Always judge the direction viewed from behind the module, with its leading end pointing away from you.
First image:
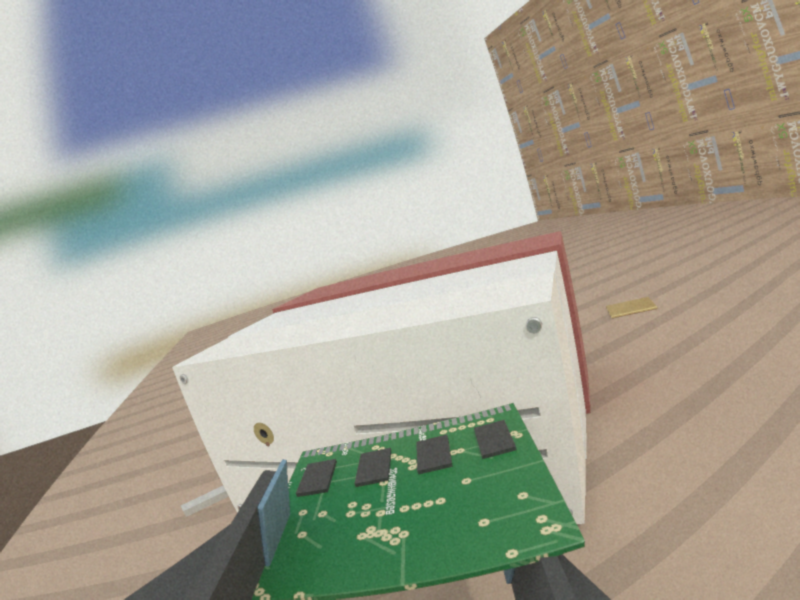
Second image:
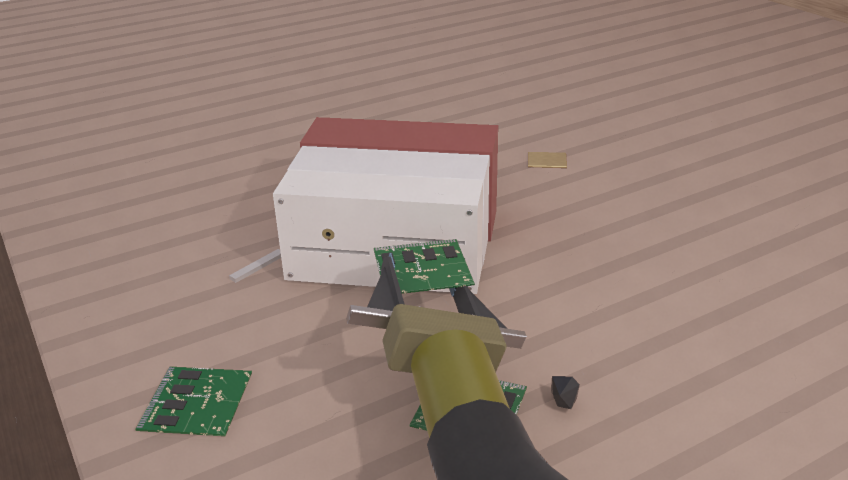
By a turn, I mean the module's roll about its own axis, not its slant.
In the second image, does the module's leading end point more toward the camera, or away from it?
away

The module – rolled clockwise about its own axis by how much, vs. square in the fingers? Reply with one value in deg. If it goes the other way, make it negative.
-18

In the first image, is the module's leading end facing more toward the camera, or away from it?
away

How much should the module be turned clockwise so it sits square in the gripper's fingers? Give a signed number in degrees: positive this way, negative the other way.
+18
